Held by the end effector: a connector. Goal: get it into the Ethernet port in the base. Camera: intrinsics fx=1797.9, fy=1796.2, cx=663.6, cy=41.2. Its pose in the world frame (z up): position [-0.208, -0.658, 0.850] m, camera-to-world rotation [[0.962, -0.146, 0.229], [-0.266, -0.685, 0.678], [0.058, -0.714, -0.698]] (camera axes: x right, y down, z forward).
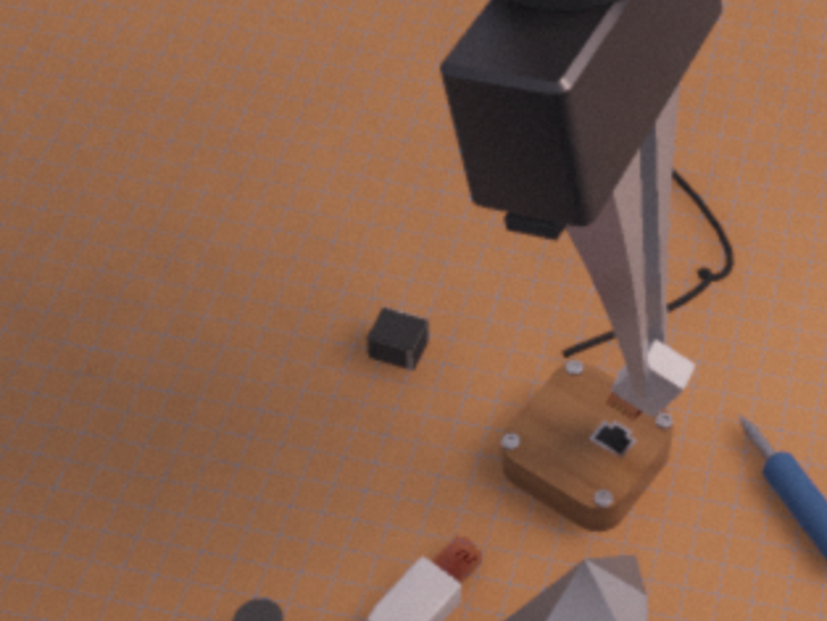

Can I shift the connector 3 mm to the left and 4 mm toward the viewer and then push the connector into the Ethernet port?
No. Swing the connector's top 20° to the left and 13° away from the viewer, pivoting on its lower end. Twist it 11° clockwise, as seen from its top. Then make that move, and push it straight in.

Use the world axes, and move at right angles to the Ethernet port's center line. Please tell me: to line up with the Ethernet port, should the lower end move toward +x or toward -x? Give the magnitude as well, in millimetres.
-x, 4 mm

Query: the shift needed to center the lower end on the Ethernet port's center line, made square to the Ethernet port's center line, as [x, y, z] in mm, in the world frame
[-3.7, -3.0, 0.0]

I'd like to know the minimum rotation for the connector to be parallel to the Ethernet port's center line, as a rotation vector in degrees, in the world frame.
[-18, -15, 0]

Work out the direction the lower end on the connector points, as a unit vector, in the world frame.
[-0.26, 0.31, -0.92]

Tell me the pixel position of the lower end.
(622, 405)

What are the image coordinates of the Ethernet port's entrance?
(613, 439)

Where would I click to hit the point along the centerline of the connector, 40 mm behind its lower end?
(664, 368)

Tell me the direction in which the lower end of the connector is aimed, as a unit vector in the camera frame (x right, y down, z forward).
[-0.38, 0.48, 0.79]

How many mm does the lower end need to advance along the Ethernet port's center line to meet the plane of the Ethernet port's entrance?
17 mm

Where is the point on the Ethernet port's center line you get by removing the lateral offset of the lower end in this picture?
(614, 414)

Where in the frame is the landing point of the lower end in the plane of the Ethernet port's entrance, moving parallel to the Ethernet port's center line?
(620, 430)

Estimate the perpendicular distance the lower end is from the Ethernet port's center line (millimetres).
5 mm
